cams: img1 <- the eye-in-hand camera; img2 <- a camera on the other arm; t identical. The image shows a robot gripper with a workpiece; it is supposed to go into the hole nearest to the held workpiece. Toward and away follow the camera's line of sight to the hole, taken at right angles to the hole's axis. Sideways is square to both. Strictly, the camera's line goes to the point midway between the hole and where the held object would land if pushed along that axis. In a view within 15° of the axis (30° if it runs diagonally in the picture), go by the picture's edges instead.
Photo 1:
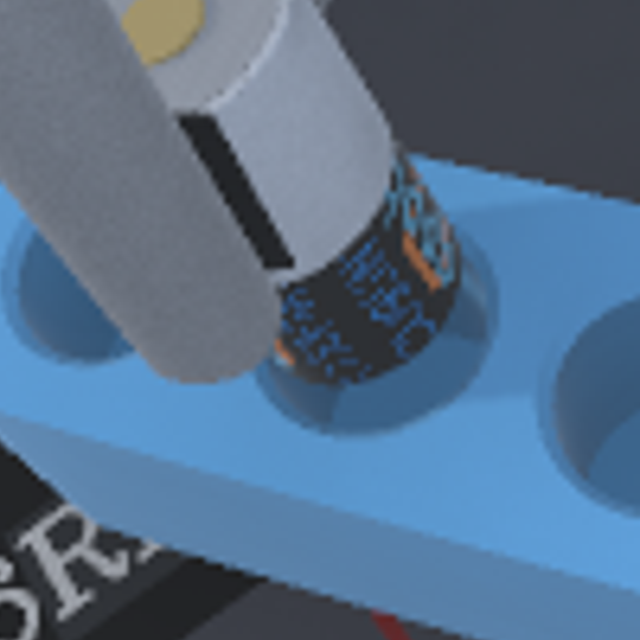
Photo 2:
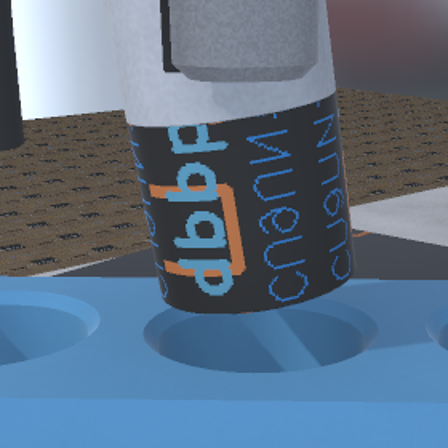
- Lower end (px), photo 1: [358, 287]
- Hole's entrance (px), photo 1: [371, 318]
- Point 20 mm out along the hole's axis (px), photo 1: [328, 234]
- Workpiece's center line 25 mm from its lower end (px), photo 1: [270, 172]
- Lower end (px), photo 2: [259, 281]
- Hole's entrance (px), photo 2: [261, 328]
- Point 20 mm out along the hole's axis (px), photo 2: [259, 179]
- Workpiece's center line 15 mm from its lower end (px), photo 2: [241, 168]
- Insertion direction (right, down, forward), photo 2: [0.00, 0.92, 0.39]
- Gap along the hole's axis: 6.4 mm
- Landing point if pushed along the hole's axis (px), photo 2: [259, 326]
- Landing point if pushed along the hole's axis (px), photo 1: [371, 312]

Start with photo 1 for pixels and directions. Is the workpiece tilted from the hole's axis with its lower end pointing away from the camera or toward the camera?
Toward

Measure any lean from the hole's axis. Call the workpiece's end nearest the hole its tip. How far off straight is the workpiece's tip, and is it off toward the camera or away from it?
5°, toward the camera

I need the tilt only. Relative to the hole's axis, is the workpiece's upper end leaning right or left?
Left

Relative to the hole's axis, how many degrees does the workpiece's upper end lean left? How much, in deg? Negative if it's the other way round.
6

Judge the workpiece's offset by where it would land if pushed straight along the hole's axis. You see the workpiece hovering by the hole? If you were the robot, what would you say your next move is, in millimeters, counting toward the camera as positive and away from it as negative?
+0.7 mm

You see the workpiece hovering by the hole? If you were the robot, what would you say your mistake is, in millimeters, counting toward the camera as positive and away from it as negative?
-0.7 mm

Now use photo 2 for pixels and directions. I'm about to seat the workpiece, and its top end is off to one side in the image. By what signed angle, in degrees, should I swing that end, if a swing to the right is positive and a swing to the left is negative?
8°
